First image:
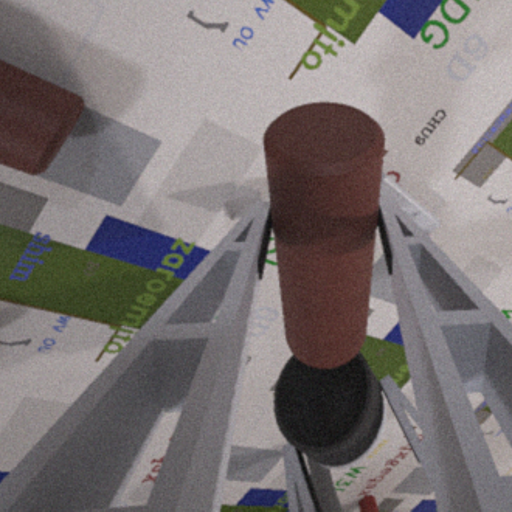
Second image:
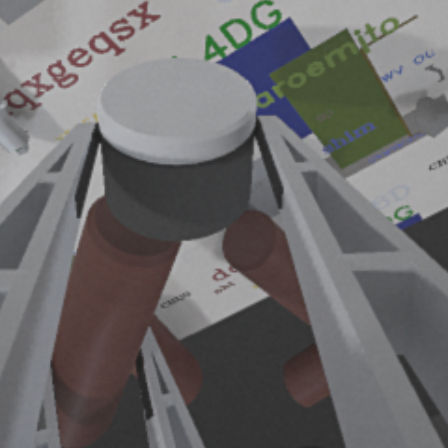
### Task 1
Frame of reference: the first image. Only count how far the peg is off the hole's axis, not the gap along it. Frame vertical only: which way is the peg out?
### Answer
Toward the top
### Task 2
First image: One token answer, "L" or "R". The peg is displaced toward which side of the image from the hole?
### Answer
R
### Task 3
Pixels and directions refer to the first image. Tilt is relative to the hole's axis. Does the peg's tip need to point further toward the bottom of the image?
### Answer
No
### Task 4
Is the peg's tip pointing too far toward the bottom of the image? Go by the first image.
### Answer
Yes
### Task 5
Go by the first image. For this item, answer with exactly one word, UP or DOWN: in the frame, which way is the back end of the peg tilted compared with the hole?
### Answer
UP
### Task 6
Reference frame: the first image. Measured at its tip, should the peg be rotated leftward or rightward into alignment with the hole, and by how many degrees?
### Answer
Rightward, 15.8°
